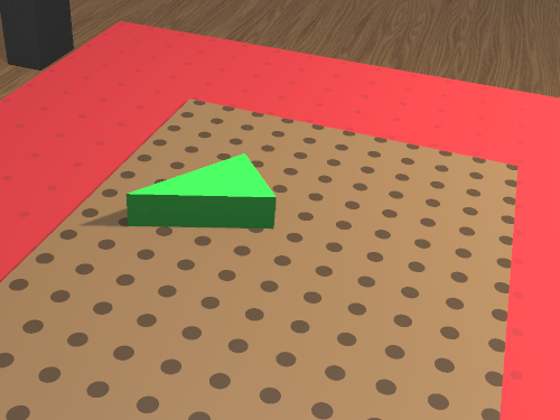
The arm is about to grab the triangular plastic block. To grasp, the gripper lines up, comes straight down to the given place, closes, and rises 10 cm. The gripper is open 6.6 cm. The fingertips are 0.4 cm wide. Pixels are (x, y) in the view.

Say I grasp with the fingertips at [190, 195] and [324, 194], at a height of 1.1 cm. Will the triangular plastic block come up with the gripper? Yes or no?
No
